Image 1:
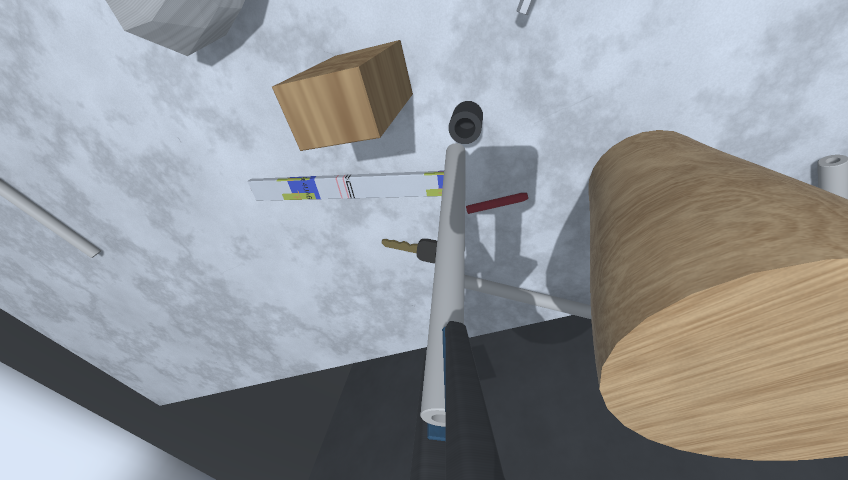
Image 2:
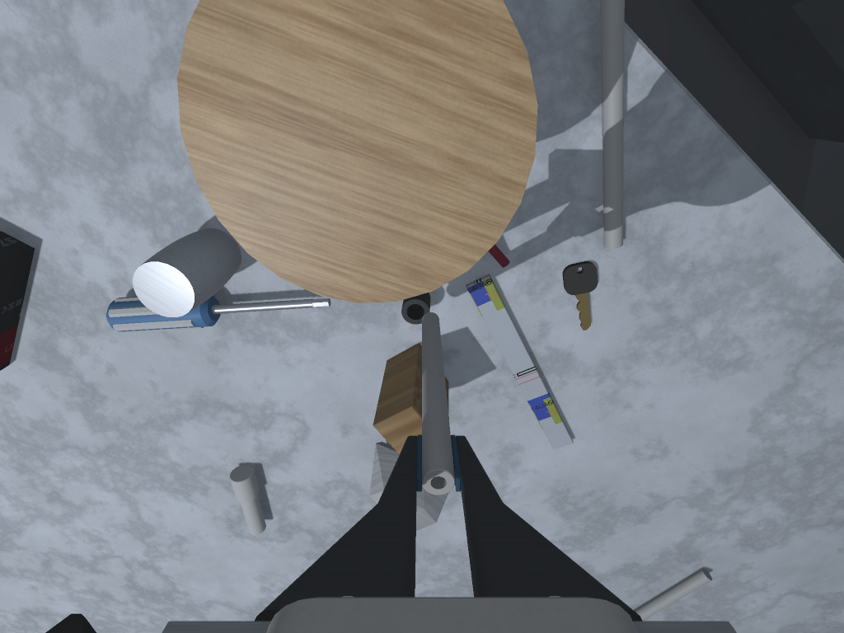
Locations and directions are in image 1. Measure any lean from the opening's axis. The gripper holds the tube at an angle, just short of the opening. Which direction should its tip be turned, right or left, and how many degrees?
Right, 5.6 degrees

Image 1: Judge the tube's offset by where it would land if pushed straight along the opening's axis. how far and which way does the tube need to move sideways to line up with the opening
1 mm right

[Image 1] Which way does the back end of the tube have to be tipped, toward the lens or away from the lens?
Toward the lens

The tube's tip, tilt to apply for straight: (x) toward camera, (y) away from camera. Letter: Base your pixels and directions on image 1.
y

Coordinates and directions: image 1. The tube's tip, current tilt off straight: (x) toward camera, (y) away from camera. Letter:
x

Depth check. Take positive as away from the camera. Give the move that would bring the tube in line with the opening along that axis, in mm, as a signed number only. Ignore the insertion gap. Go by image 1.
-9

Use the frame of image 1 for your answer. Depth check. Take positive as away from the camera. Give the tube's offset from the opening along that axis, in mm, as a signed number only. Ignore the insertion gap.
+9

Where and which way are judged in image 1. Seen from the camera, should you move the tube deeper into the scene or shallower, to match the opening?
Shallower
